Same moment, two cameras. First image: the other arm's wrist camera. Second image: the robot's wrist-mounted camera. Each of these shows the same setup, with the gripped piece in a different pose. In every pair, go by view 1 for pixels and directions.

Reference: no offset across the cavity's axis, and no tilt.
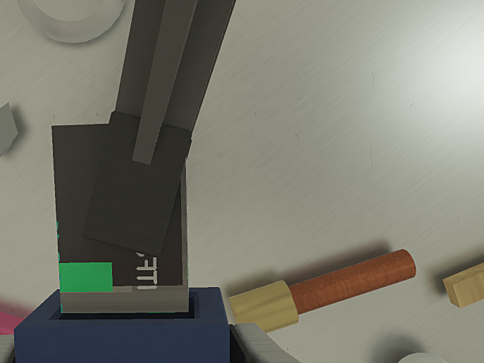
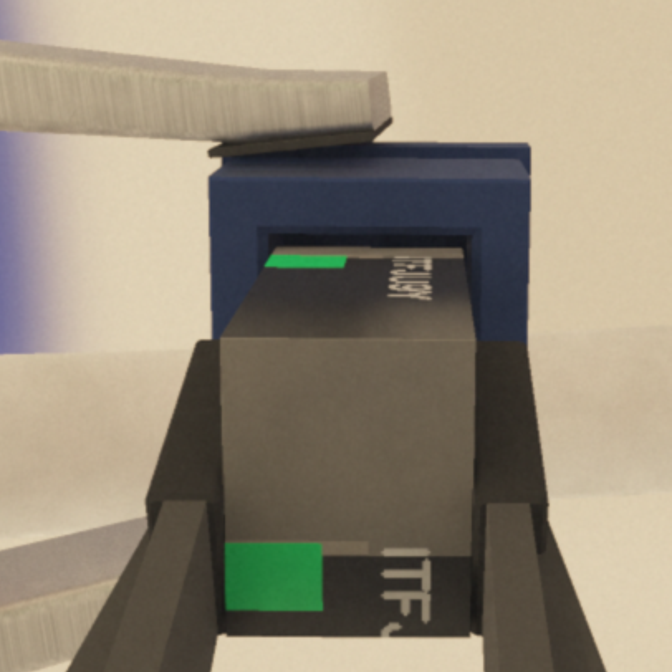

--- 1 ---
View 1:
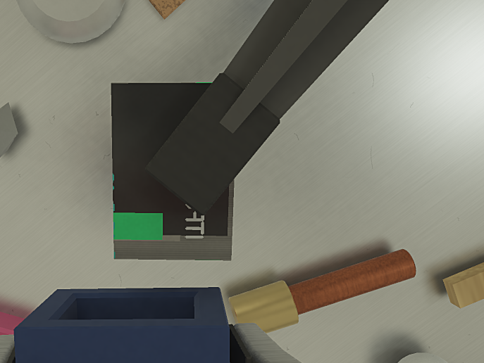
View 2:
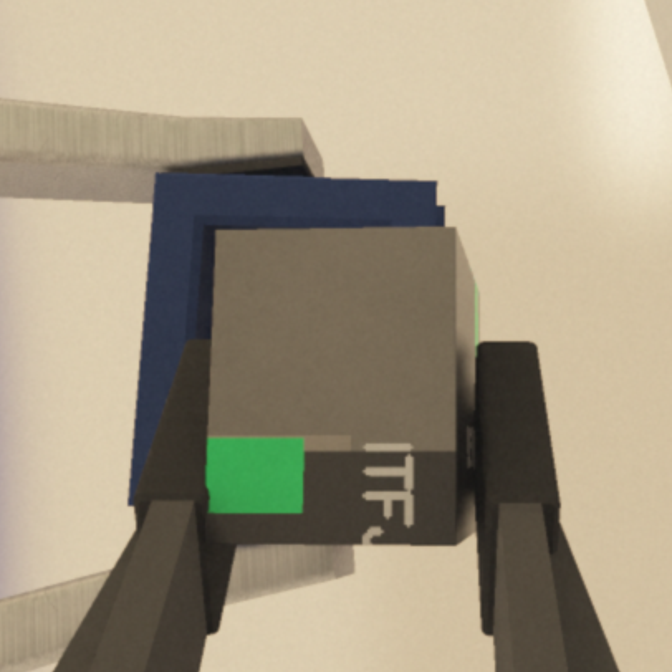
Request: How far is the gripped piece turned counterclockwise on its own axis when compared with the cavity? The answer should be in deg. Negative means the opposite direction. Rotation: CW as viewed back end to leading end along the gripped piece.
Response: +1
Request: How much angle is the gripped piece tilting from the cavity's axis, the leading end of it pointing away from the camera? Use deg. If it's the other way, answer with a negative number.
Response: +6
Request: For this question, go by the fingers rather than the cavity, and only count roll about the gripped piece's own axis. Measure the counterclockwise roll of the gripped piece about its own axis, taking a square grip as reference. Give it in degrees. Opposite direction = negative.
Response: 0
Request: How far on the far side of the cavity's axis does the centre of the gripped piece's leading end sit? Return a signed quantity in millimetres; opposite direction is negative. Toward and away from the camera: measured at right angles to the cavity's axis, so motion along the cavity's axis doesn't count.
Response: +12.3
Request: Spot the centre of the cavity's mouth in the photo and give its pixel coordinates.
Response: (129, 304)
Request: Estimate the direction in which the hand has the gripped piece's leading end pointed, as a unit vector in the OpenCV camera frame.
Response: [0.00, 0.97, 0.25]

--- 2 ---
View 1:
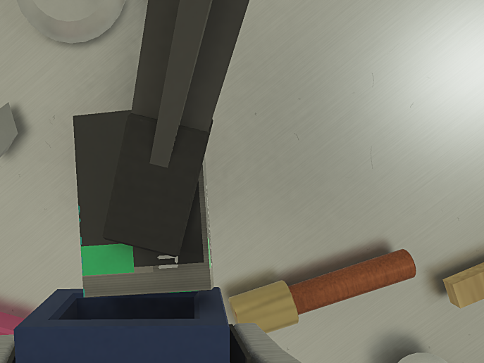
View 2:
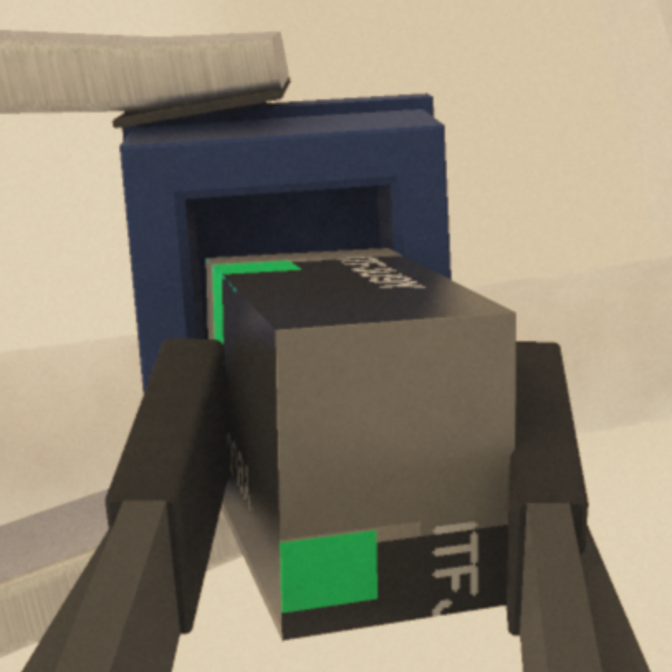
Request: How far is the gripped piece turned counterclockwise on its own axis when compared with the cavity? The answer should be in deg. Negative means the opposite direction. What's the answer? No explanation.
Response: -3
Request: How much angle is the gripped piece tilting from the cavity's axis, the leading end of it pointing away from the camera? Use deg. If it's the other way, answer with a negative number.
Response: -11
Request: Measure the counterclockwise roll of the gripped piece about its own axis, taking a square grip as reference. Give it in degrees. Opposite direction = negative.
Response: +1
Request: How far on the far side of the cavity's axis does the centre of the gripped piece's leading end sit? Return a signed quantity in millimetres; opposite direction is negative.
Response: -0.5
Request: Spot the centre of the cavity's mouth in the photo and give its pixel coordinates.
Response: (129, 304)
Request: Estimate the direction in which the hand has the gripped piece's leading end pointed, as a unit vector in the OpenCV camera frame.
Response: [0.06, 1.00, -0.04]

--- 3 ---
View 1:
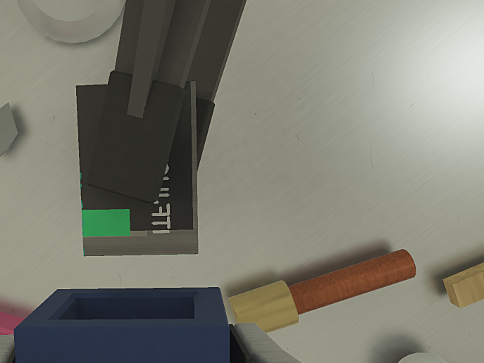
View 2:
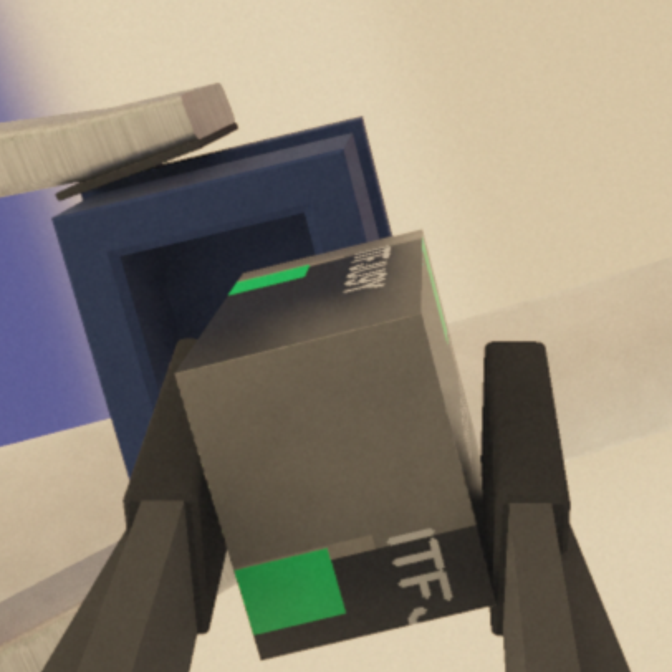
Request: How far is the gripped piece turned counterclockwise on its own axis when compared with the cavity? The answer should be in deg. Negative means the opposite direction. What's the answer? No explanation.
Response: +1
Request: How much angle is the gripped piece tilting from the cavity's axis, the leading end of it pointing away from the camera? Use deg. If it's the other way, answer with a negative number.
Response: 0
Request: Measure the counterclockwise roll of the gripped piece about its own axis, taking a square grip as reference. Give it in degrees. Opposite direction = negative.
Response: +15
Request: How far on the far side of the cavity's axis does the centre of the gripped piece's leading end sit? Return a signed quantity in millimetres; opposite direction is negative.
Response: +14.8
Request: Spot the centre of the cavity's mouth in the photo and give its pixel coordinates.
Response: (129, 304)
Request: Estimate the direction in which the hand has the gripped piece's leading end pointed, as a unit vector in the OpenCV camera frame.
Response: [0.03, 0.99, 0.15]
